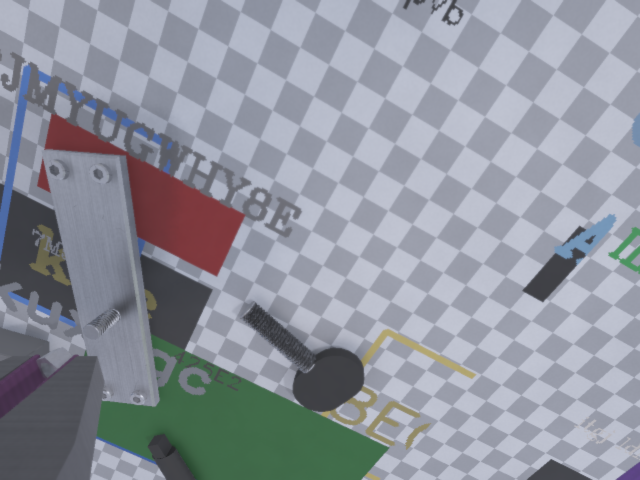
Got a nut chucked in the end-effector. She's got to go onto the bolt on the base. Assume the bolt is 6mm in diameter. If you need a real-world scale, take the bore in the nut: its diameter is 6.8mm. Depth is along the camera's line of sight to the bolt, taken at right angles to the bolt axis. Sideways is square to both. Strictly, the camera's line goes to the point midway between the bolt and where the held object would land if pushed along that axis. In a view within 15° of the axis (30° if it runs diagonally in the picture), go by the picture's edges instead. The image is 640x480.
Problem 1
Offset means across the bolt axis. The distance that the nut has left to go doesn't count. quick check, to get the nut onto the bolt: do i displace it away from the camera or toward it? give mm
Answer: toward the camera, 2.3 mm
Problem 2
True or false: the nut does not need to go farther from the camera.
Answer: True
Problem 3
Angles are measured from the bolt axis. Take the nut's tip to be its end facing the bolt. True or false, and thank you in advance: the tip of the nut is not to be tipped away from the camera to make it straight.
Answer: False
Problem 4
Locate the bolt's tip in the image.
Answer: (90, 332)
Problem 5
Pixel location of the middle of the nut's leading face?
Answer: (67, 360)
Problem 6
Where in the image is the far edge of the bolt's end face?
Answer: (85, 336)
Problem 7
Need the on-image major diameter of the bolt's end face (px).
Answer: 18
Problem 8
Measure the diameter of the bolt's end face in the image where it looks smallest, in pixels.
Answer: 13
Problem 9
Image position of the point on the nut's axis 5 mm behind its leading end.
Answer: (50, 372)
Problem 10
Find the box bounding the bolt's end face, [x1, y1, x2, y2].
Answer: [82, 325, 99, 339]
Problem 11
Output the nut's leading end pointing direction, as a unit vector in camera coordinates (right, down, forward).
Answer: [0.31, -0.34, 0.89]
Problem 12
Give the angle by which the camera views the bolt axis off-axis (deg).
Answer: 51.9
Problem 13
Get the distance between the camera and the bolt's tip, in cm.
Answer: 13.5 cm
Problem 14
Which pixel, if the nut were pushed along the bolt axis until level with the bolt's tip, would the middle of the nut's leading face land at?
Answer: (92, 341)
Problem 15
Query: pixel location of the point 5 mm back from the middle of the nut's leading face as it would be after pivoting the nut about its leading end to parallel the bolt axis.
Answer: (53, 372)
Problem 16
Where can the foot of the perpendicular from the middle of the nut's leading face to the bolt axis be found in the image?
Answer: (65, 351)
